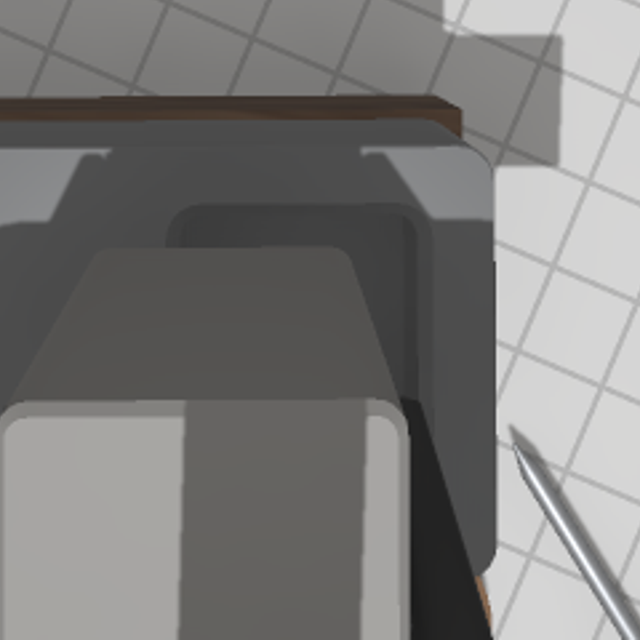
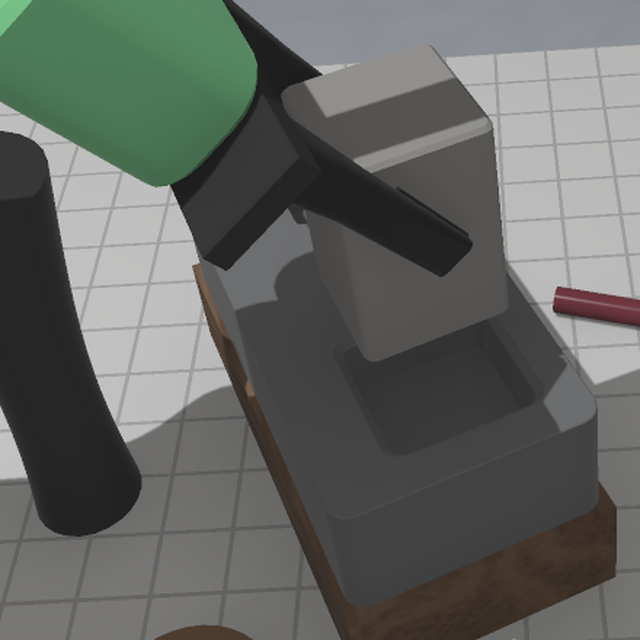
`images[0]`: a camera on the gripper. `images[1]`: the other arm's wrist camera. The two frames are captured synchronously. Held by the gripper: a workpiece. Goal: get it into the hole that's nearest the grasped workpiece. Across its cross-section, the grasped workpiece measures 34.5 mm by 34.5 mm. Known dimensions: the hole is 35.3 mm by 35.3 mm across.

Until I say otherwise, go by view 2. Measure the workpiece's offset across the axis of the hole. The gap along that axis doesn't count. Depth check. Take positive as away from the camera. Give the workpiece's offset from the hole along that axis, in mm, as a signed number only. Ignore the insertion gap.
+10.5

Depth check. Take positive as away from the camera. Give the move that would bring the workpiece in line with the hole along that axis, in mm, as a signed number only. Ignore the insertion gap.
-10.5

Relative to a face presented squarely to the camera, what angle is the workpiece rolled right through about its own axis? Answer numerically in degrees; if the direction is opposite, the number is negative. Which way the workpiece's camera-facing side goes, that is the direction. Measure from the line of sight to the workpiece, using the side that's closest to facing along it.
16.5

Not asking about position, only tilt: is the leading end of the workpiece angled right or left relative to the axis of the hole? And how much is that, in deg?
Right, 0.7 deg
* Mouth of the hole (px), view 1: (300, 337)
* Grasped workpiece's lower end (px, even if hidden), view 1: (221, 376)
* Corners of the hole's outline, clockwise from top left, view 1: (179, 218), (419, 216), (420, 457), (180, 458)
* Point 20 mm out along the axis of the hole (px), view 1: (306, 387)
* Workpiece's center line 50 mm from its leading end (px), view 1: (203, 594)
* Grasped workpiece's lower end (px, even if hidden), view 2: (411, 289)
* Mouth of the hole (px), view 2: (436, 370)
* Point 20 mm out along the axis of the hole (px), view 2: (428, 309)
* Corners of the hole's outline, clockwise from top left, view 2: (337, 346), (474, 295), (540, 395), (393, 454)
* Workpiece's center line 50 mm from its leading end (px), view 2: (385, 116)
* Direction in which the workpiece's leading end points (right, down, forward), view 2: [0.08, 0.76, 0.64]
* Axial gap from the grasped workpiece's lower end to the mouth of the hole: 16.1 mm
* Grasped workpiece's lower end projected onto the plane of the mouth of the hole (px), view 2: (418, 338)
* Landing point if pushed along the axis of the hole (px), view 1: (225, 337)
